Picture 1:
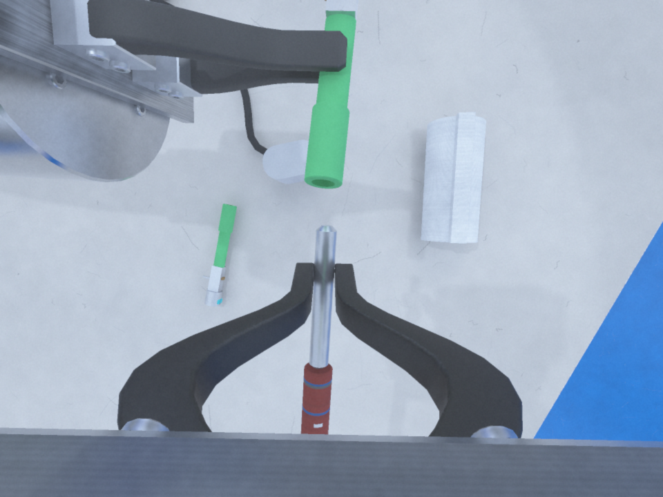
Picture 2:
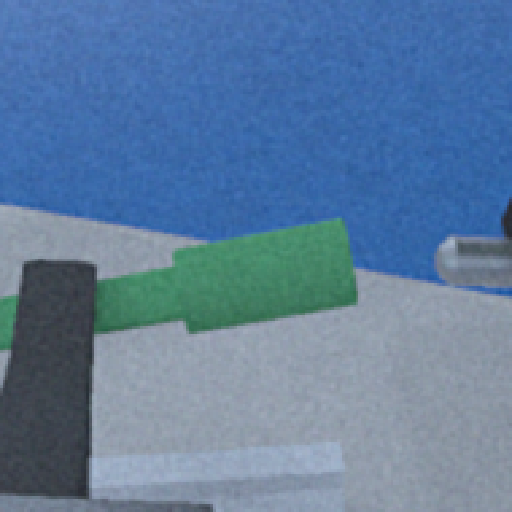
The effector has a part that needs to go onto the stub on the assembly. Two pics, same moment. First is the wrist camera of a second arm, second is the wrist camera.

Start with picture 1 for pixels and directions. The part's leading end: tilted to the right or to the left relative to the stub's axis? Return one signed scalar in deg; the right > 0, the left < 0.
-3
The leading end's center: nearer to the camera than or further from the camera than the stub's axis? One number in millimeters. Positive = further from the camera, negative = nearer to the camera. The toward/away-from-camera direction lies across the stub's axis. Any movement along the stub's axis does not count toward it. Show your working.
Picture 1: leading end at (323, 183), stub at (326, 225)
Picture 2: leading end at (351, 261), stub at (438, 259)
Let g be the gap along the axis, d the offset away from picture 1's camera, and s the offset to the right in picture 1
s ≈ -1.8 mm
In picture 1 it looks 12.0 mm out along the axis: 0.99 g + 0.11 d = 12.0
In picture 2 it looks 0.6 mm across the axis (down is positive): 0.87 d - 0.5 s = 0.6
Solving: g = 12.2 mm, d = -0.3 mm
Final answer: -0.3
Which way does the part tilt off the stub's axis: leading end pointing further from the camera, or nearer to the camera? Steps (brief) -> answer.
If it were straight, the part would be seen about 91° from end-on
It's seen about 107° from end-on
Its rear end leans 107 - 91 = 16° further from the camera, so its leading end points nearer to the camera
Final answer: Nearer
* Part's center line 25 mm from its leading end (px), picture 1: (332, 100)
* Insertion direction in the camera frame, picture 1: [-0.06, 0.98, 0.19]
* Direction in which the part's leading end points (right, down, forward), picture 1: [-0.10, 0.99, -0.09]
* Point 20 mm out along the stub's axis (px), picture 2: (287, 253)
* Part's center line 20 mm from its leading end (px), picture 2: (194, 289)
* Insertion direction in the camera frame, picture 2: [1.00, 0.04, -0.01]
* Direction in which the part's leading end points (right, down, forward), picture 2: [0.96, -0.18, -0.20]
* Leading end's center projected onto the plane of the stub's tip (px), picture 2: (442, 265)
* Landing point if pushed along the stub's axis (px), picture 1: (320, 225)
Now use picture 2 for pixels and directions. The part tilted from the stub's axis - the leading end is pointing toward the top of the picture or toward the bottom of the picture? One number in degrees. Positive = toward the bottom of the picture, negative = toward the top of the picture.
-13
